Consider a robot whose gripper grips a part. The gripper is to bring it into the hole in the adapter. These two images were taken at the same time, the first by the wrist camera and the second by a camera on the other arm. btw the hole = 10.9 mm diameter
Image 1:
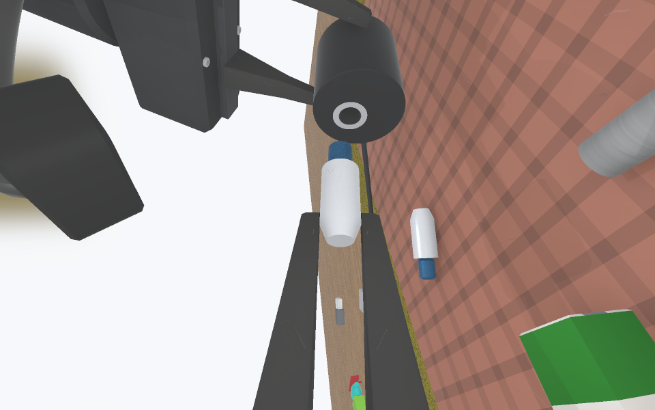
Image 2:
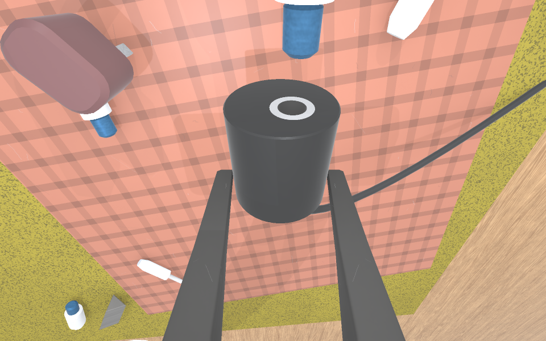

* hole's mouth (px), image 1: [349, 116]
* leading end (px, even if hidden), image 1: [340, 146]
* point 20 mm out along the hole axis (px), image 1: [350, 146]
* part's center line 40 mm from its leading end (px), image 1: [340, 224]
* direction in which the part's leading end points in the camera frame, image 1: [0.02, -0.84, 0.54]
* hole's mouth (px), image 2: [292, 107]
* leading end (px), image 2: [299, 54]
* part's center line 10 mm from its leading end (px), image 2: [302, 16]
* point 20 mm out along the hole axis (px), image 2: [295, 50]
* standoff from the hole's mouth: 20.5 mm
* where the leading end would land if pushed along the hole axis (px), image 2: [295, 114]
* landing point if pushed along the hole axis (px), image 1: [340, 115]
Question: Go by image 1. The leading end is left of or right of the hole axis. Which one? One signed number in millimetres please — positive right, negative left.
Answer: -4.7
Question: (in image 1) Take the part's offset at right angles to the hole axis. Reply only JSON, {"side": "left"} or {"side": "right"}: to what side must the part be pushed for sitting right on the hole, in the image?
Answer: {"side": "right"}
